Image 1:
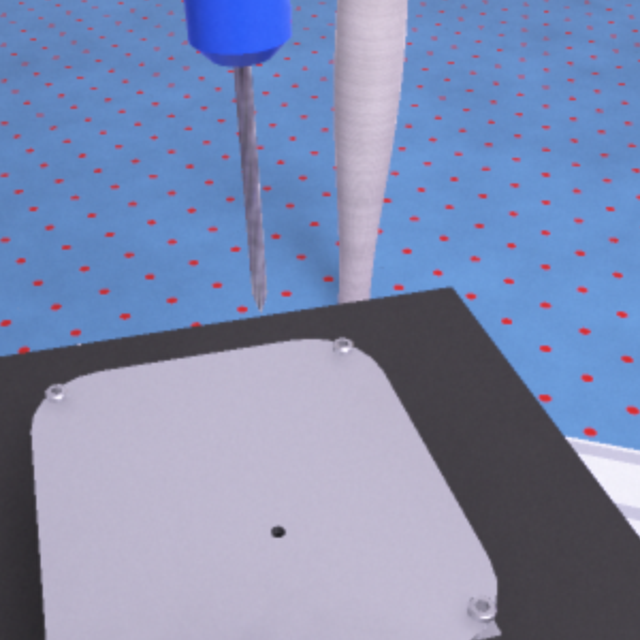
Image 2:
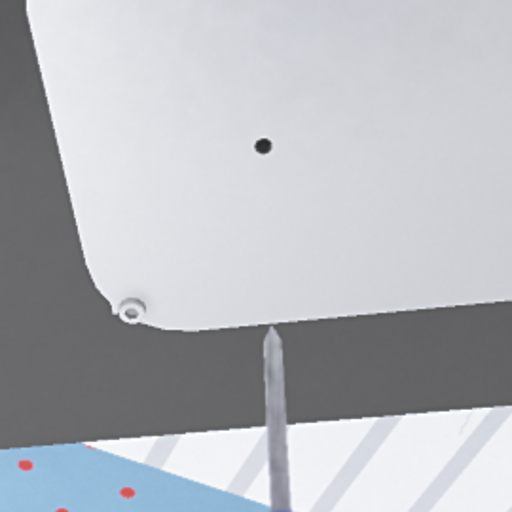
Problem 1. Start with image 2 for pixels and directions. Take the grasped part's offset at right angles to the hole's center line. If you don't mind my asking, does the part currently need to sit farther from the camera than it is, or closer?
farther
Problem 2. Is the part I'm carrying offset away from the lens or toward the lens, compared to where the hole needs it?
It's offset toward the lens.
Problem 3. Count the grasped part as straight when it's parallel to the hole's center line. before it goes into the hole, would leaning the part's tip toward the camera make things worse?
no
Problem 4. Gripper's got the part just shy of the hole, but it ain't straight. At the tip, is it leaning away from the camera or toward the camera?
Away
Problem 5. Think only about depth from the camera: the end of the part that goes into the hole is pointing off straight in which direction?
Away from the camera
